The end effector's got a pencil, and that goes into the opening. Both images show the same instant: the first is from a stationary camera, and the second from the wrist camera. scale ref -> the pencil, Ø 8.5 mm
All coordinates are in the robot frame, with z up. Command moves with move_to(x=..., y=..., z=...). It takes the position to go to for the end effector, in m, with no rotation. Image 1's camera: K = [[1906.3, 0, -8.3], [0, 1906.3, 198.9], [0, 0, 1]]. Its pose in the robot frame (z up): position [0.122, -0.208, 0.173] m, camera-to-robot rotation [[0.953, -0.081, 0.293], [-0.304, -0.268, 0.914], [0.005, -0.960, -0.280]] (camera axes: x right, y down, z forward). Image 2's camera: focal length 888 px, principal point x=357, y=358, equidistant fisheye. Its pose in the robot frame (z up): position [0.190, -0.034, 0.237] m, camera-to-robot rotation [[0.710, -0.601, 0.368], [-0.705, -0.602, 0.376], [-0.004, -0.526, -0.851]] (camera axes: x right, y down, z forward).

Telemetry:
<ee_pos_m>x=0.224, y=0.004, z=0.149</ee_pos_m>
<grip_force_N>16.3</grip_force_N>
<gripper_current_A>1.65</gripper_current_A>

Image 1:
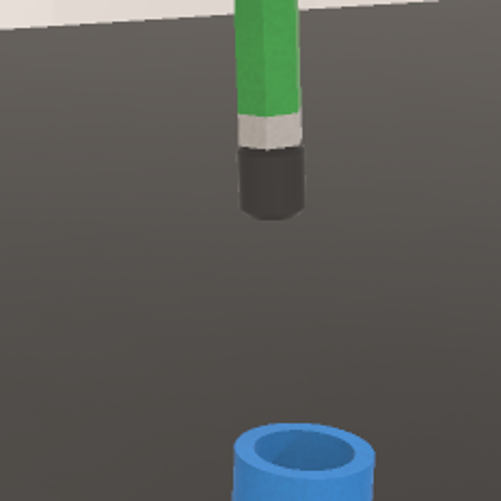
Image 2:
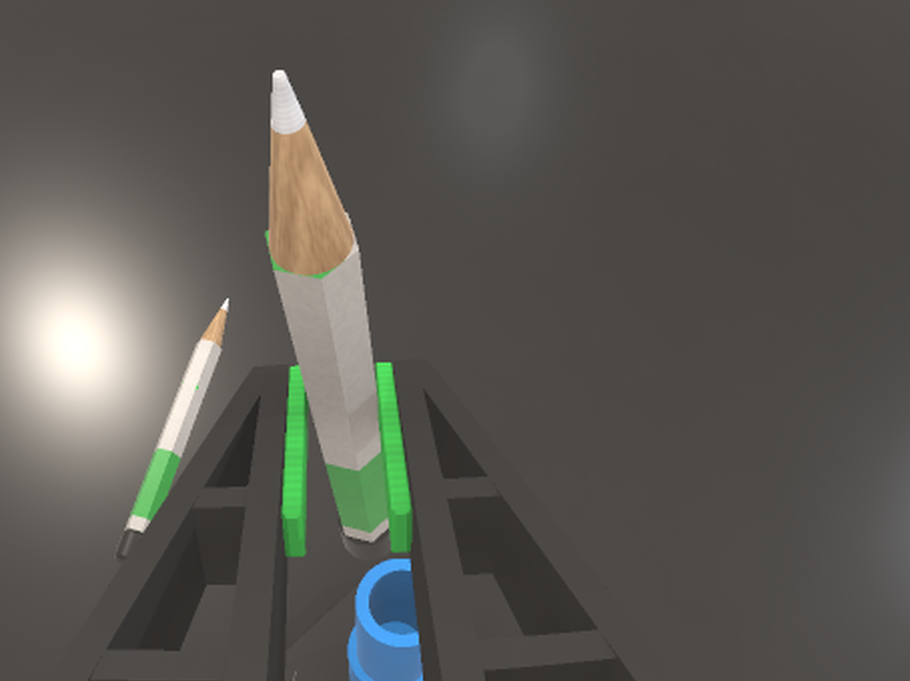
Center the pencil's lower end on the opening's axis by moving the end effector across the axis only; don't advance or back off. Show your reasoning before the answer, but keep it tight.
Now at x=0.224, y=0.004, z=0.149
Move by x=0.003, y=-0.006, z=0.000
x: 0.224 + 0.003 = 0.227
y: 0.004 - 0.006 = -0.002
z: 0.149 + 0.000 = 0.149
Final answer: move_to(x=0.227, y=-0.002, z=0.149)
